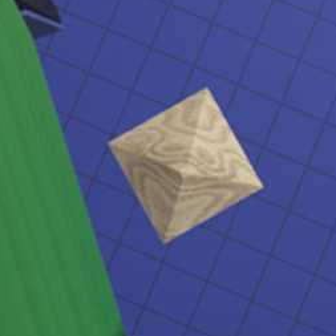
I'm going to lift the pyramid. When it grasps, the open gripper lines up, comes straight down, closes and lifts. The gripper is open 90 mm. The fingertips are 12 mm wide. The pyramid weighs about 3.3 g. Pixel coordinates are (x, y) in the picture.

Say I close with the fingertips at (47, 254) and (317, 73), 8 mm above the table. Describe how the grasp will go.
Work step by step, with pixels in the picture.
Way in: clear.
The fingers overlap it by 7 mm from their tips.
They meet a corner or a slope.
That's too steep for friction to hold.
Answer: It slips out of the fingers as they lift.
